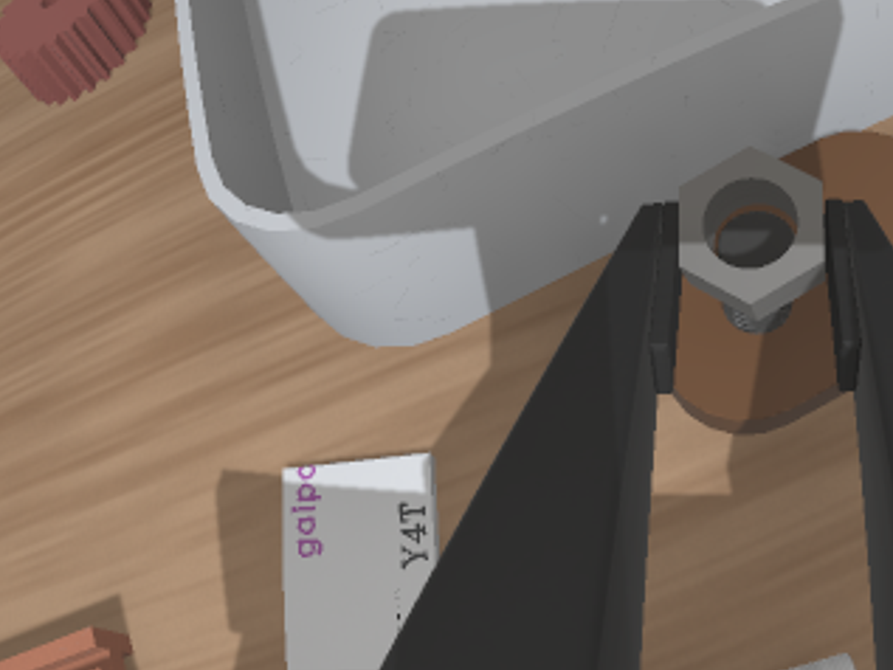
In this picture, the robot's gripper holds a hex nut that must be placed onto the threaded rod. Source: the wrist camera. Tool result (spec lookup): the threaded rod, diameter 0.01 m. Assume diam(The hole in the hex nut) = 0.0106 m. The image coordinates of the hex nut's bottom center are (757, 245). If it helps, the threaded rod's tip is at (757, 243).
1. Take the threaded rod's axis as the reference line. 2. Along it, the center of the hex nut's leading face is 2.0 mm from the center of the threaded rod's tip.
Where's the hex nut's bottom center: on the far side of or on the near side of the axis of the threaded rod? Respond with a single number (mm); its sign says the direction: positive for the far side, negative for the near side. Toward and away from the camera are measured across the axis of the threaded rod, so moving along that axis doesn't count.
-1.5
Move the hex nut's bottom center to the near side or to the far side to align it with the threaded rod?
Far side
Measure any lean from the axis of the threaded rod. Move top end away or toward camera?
away
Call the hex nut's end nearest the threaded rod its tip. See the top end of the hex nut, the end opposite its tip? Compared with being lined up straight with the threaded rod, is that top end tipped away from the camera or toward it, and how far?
Toward the camera, 12 degrees.
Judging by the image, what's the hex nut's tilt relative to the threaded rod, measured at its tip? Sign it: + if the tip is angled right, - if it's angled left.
5°
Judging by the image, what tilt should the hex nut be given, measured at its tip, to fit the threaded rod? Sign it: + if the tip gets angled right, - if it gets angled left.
-5°
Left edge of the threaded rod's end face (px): (717, 243)
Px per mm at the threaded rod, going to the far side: 7.1
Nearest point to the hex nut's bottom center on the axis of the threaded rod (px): (757, 235)
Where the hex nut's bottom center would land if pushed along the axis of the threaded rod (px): (757, 253)
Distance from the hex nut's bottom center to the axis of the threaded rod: 1.5 mm
